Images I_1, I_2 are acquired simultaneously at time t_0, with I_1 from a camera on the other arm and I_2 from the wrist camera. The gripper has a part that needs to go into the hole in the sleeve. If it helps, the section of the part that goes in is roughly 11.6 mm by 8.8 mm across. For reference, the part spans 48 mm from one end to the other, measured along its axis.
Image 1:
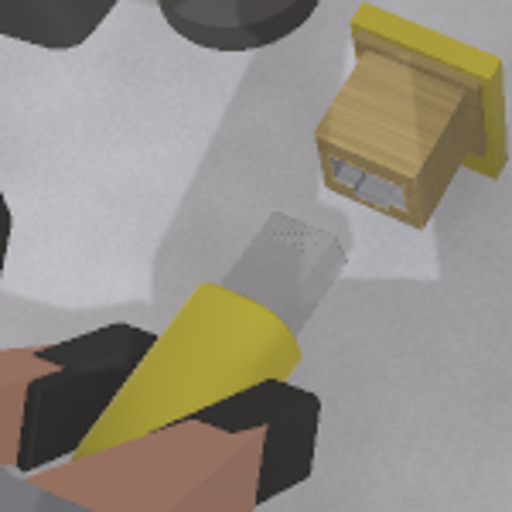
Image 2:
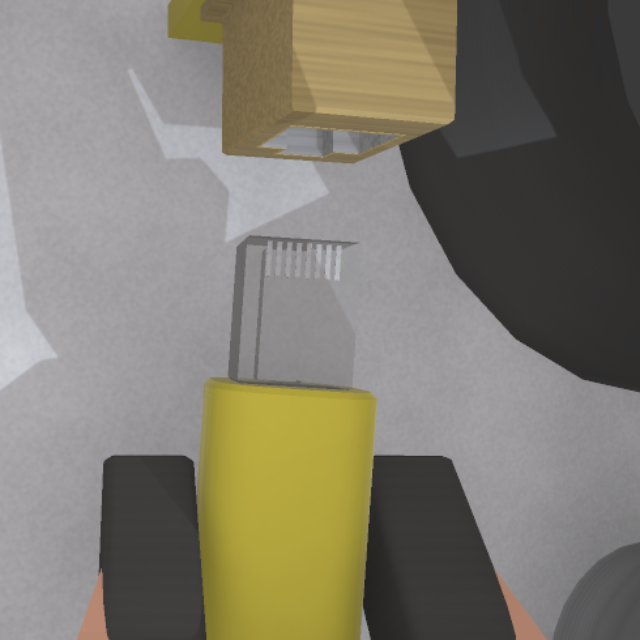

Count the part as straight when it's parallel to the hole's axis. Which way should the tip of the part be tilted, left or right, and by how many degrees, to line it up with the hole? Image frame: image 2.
Left, 3 degrees
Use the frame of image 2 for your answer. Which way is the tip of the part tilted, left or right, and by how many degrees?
Right, 3 degrees
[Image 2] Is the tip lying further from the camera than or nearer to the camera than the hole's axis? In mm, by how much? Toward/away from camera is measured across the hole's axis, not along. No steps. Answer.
Nearer, 1.5 mm
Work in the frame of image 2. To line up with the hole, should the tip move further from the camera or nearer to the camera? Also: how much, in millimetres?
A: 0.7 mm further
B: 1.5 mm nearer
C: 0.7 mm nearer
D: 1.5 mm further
D
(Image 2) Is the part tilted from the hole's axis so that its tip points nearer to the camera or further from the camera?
Further
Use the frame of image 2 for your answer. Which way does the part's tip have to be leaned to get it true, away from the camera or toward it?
Toward
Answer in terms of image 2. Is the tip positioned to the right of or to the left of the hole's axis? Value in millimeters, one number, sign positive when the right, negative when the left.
-3.1
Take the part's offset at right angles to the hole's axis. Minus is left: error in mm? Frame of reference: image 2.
-3.1 mm
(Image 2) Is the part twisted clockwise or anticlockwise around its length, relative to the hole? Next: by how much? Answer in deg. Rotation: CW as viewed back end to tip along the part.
Anticlockwise, 14 deg
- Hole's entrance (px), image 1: (368, 183)
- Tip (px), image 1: (311, 235)
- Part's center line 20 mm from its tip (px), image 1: (231, 347)
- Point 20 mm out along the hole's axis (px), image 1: (299, 296)
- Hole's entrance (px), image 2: (327, 141)
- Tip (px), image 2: (296, 243)
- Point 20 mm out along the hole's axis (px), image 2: (325, 329)
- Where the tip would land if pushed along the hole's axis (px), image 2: (297, 139)
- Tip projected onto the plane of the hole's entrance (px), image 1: (348, 175)
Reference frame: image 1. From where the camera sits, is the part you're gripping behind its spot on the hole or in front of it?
Behind
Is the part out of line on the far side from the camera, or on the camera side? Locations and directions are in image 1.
On the far side from the camera, 1.3 mm.
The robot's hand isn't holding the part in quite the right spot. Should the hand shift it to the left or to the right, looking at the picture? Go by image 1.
It should shift it to the right.
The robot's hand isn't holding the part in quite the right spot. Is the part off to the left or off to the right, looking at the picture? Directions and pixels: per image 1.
It's off to the left.
